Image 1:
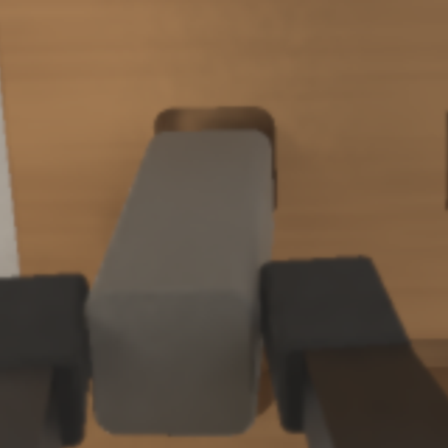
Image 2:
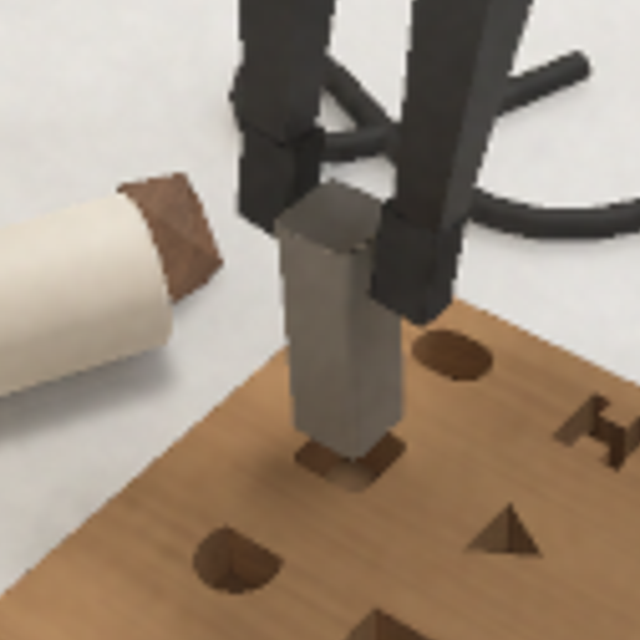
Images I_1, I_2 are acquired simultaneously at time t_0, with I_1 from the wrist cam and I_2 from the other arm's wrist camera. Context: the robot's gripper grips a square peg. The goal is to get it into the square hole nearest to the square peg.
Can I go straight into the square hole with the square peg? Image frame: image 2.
Yes. It's lined up and straight, so guide it straight in.
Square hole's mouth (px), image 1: [215, 165]
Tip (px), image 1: [211, 188]
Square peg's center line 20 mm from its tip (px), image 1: [192, 268]
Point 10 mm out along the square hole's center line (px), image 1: [207, 198]
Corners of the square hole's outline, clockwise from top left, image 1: [151, 108], [274, 105], [278, 220], [159, 222]
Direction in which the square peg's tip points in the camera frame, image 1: [0.08, -0.34, 0.94]
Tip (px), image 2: [348, 419]
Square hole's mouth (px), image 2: [350, 451]
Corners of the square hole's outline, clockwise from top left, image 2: [288, 458], [343, 407], [412, 444], [358, 497]
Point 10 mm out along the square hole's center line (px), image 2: [347, 403]
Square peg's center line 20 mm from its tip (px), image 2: [342, 316]
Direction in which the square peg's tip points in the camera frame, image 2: [0.04, 0.70, 0.71]
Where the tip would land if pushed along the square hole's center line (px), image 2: [350, 452]
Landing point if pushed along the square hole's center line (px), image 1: [216, 165]
